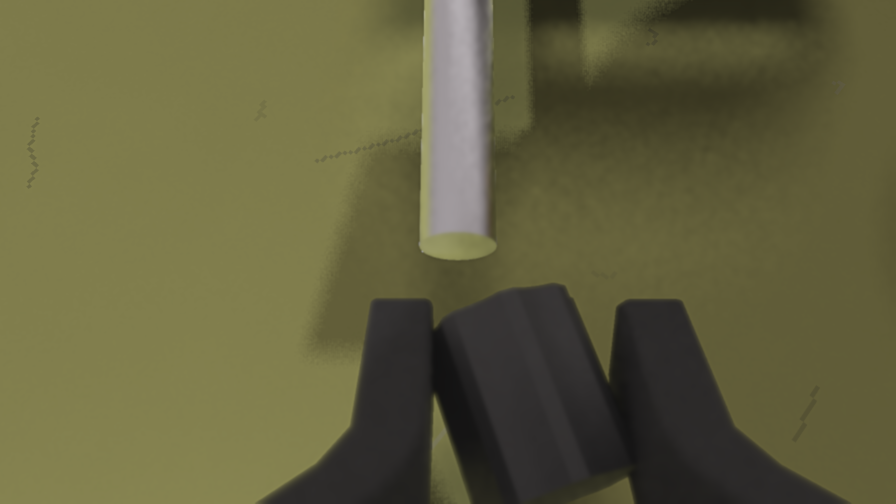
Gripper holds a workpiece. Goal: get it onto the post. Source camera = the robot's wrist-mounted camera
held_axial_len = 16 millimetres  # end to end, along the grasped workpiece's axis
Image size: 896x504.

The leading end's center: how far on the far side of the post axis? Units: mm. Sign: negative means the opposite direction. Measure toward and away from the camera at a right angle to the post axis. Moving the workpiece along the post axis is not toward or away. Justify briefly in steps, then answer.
Leading end at [495, 319], post at [458, 246]
Gap along the axis ≈ 7.5 mm
Pushed straight on, it lands at [494, 241]
Its miss has a component of 4.2 px to the near side
Scale that way ≈ 3.91 px/mm
Offset = 4.2 / 3.91 = 1.1 mm
Answer: -1.1
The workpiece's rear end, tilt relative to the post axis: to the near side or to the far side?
Near side
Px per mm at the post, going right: 10.6
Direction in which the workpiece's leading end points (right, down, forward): [-0.31, -0.87, 0.39]
